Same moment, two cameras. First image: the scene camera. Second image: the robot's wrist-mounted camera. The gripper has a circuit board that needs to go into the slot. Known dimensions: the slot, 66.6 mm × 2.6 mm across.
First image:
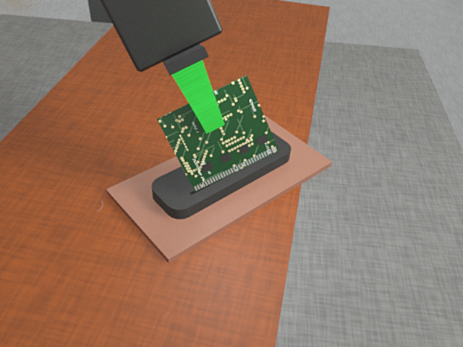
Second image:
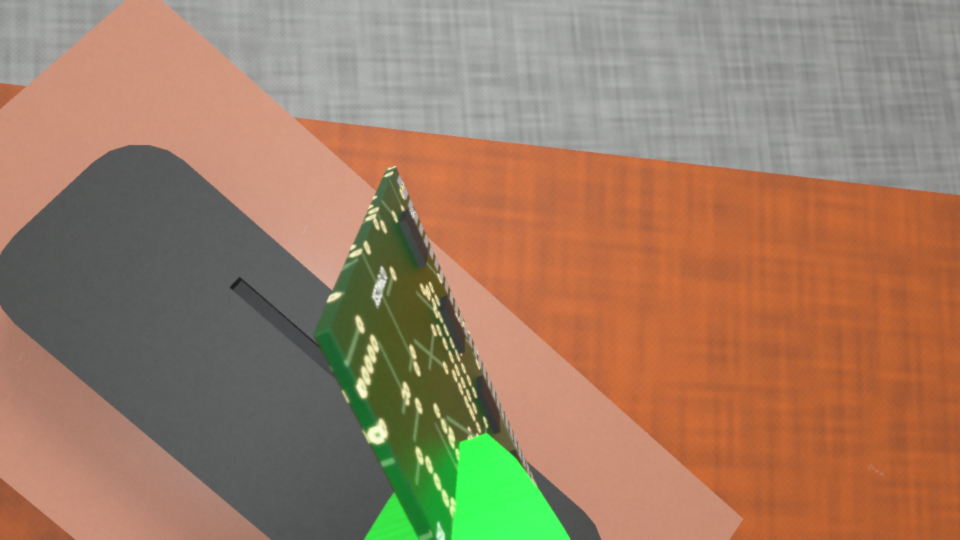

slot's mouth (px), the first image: (226, 174)
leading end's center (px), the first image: (237, 170)
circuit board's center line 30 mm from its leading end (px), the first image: (219, 133)
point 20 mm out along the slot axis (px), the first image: (227, 154)
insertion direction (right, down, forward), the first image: [-0.05, 0.74, 0.67]
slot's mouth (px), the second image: (376, 405)
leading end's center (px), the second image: (472, 350)
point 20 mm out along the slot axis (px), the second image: (390, 409)
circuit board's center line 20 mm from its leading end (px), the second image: (472, 415)
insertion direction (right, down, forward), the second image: [-0.22, 0.15, 0.96]
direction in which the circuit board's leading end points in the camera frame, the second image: [0.00, -0.34, 0.94]
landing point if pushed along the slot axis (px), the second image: (451, 354)
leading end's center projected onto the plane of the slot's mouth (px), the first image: (235, 189)
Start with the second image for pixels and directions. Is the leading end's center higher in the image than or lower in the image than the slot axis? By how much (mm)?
higher, 9.1 mm
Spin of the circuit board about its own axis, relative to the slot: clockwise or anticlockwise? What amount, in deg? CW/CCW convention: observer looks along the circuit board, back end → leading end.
clockwise, 25 deg
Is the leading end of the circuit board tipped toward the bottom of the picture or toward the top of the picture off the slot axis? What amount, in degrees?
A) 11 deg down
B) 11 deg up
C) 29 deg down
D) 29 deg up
D
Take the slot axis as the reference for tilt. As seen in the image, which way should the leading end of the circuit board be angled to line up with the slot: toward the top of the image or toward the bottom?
bottom
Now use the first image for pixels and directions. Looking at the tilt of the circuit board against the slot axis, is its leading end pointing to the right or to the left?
right
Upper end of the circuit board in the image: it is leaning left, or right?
left
